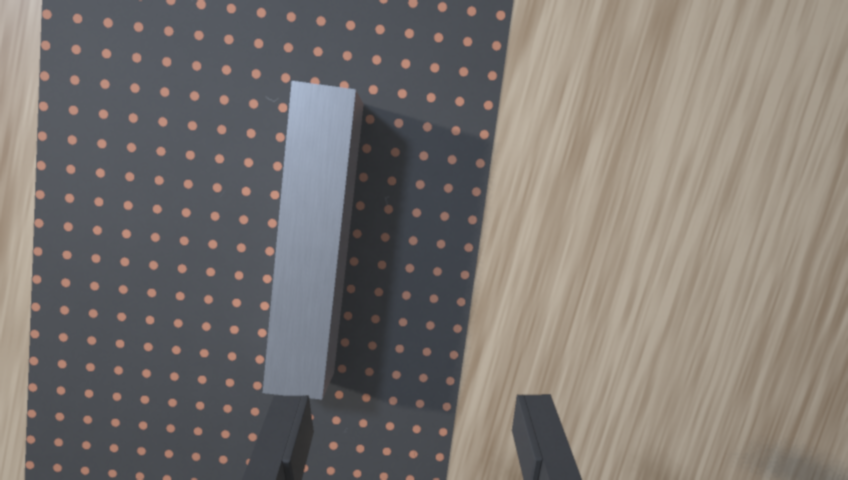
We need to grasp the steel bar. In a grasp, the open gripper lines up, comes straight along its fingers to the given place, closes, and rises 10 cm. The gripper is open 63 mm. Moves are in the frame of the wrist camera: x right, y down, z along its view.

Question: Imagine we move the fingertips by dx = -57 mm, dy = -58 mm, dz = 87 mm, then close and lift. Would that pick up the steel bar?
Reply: Yes.

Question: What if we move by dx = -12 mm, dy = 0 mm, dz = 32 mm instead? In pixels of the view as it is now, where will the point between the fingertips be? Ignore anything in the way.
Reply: (383, 380)

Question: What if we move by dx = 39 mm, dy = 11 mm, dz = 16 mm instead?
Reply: (525, 425)

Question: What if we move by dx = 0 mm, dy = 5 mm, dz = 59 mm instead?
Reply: (417, 372)
